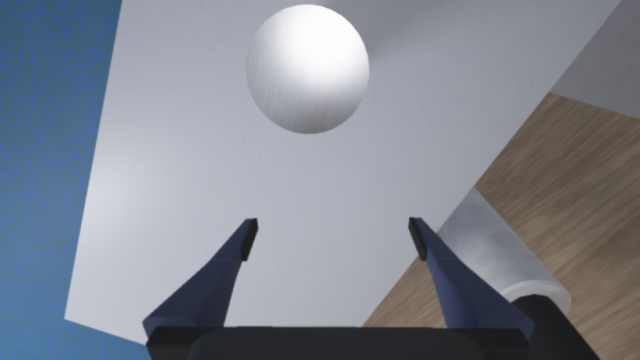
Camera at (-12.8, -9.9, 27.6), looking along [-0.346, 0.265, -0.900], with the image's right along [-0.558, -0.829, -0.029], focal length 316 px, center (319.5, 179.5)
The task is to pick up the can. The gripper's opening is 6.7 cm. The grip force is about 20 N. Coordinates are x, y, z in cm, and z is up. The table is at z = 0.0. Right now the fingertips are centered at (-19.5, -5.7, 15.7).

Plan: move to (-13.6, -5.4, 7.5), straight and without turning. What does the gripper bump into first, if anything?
The can

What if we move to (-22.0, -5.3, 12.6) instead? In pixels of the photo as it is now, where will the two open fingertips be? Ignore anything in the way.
(291, 228) and (410, 227)

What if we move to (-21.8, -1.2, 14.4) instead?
(226, 276) and (348, 276)

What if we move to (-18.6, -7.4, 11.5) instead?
(288, 154) and (412, 153)

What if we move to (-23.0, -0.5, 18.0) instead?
(209, 354) and (353, 355)

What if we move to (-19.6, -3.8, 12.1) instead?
(246, 204) and (364, 203)

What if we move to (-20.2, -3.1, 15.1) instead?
(230, 250) and (365, 250)

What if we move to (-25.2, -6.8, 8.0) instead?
(341, 212) and (435, 212)

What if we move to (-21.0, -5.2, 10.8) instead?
(284, 200) and (395, 199)
